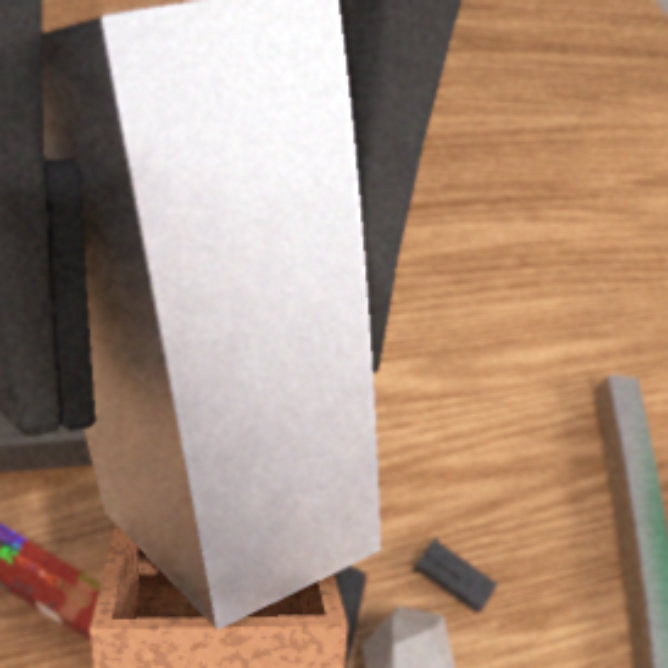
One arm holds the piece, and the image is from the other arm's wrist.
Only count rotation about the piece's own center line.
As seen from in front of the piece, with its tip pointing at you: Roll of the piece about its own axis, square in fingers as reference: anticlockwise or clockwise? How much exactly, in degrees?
clockwise, 2°
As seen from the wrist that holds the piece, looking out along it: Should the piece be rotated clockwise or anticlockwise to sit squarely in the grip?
clockwise
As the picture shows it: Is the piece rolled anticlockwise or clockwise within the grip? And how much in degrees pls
anticlockwise, 2°
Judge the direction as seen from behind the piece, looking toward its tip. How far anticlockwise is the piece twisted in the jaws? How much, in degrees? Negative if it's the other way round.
+2
